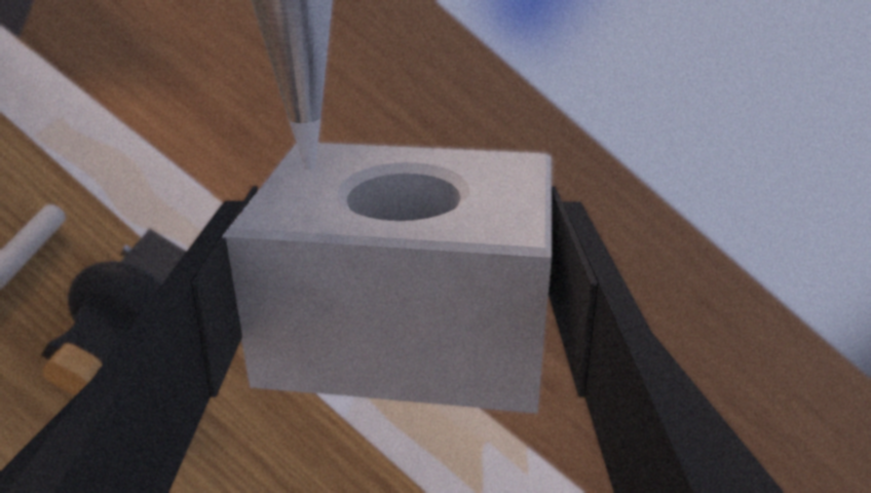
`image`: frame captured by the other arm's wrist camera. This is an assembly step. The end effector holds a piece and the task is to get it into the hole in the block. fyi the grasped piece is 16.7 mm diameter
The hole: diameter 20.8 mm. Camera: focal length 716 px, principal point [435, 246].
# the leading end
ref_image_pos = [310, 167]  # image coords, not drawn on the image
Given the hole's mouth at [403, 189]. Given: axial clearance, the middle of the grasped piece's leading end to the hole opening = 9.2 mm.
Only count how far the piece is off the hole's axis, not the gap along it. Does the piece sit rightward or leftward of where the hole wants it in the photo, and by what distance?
Leftward, 15.7 mm
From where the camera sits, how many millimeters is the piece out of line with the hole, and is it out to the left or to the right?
15.7 mm, to the left
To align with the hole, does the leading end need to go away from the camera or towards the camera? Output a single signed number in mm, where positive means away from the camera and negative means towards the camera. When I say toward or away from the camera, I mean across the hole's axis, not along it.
+8.6
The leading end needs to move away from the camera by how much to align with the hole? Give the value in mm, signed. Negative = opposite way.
+8.6
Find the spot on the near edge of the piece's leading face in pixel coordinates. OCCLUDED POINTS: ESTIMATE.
[309, 169]
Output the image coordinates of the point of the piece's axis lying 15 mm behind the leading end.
[300, 76]
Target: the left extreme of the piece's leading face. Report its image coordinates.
[304, 167]
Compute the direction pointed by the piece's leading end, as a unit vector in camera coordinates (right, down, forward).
[0.01, 0.86, 0.51]
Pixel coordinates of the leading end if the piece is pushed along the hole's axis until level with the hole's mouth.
[315, 217]
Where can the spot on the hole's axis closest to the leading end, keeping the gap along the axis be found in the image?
[401, 142]
